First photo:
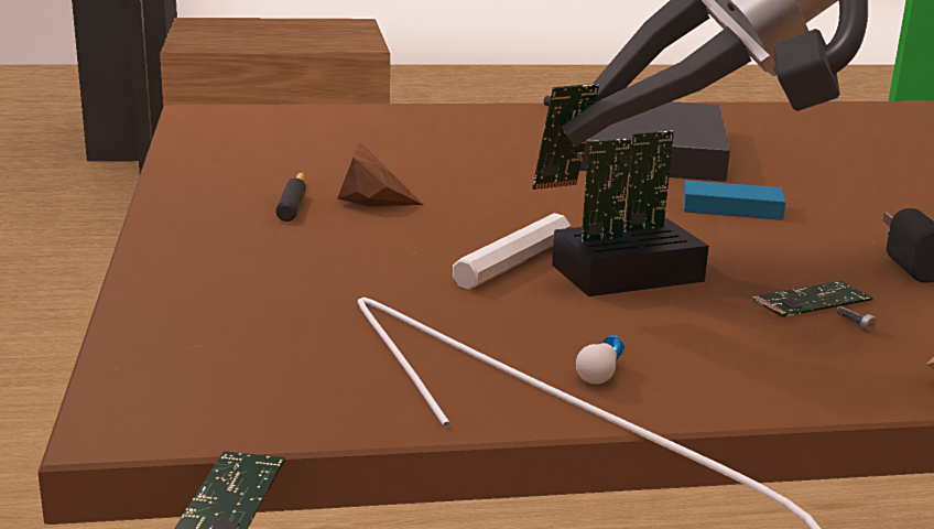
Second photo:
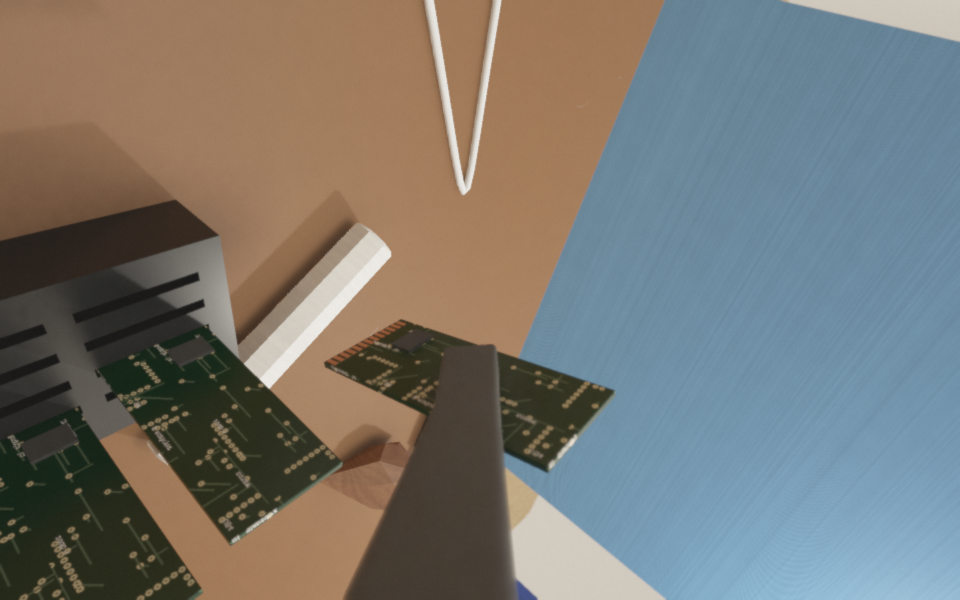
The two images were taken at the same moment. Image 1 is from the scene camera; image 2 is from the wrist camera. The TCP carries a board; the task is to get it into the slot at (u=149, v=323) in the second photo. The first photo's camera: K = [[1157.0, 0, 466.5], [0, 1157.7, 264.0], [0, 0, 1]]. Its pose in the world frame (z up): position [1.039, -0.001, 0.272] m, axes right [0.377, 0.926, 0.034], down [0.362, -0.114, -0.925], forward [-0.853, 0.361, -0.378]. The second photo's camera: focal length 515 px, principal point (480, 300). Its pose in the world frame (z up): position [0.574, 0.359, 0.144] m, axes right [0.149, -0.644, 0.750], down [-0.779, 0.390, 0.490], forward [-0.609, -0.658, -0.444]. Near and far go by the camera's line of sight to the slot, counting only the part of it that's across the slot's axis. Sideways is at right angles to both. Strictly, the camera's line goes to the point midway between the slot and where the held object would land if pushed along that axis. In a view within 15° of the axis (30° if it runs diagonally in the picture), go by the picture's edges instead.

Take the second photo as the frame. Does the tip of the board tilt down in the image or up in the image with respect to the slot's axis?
down

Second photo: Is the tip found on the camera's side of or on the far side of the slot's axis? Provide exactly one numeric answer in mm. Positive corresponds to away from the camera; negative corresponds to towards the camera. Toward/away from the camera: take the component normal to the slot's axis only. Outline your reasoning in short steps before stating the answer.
The second photo: tip at (364, 341), slot at (149, 323)
The first photo: tip at (554, 186), slot at (608, 243)
Let g be the gap along the axis, d the offset away from the second photo's camera, and s the offset downward in the second photo
s ≈ -33.8 mm
In the second photo it looks 35.0 mm out along the axis: 0.65 g + 0.75 d + 0.12 s = 35.0
In the first photo it looks 30.2 mm out along the axis: 0.93 g + 0.19 d + 0.3 s = 30.2
Solving: g = 39.8 mm, d = 17.6 mm
Answer: 17.6

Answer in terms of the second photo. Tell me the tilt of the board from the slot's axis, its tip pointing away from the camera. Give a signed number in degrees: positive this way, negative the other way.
16

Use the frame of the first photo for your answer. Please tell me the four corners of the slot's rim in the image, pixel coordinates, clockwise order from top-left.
(586, 245), (628, 240), (631, 242), (588, 247)

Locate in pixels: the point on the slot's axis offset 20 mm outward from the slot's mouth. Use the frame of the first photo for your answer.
(611, 212)

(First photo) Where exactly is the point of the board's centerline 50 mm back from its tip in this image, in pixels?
(570, 113)

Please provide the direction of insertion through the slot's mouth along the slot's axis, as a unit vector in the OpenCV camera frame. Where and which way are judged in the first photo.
[-0.03, 0.93, 0.38]

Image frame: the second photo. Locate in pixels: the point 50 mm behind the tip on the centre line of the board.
(512, 399)

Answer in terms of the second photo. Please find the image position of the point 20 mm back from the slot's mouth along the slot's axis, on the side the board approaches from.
(187, 365)

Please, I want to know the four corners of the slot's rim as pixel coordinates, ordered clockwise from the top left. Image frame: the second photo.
(83, 343), (203, 298), (205, 306), (87, 352)

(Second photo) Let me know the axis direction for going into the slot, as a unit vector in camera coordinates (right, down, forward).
[-0.75, -0.49, 0.44]

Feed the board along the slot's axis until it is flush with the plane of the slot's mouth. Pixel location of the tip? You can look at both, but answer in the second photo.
(282, 274)

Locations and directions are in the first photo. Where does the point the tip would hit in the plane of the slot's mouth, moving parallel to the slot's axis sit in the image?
(550, 250)

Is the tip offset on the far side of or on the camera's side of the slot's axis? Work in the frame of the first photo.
camera's side
